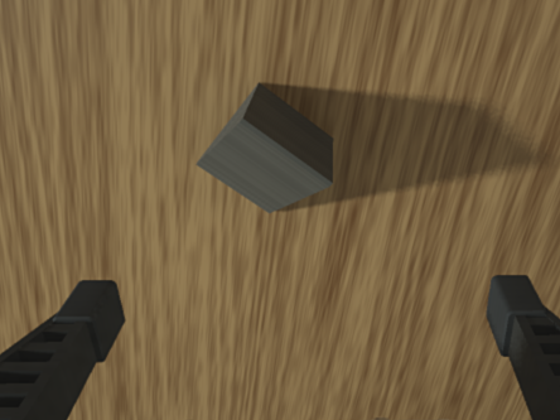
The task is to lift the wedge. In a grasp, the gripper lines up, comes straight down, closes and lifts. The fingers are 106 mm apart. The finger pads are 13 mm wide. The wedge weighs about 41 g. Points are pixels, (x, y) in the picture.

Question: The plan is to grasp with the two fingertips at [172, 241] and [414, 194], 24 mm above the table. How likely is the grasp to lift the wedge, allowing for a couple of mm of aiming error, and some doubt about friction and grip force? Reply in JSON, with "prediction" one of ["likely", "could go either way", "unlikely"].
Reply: {"prediction": "unlikely"}
